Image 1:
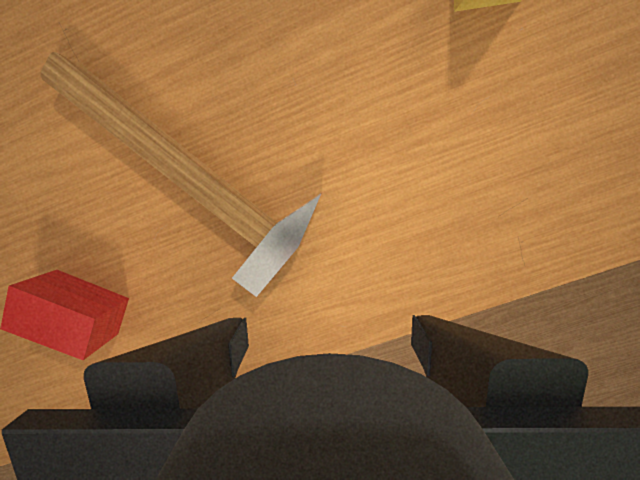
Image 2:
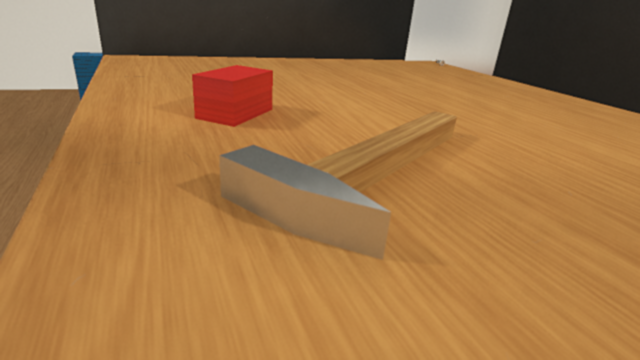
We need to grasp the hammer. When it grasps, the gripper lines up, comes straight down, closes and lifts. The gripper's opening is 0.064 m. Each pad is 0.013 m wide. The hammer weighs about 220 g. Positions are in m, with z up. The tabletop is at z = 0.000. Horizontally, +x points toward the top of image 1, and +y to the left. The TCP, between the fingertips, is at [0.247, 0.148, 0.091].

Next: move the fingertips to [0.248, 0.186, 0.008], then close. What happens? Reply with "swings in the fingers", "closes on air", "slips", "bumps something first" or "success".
success
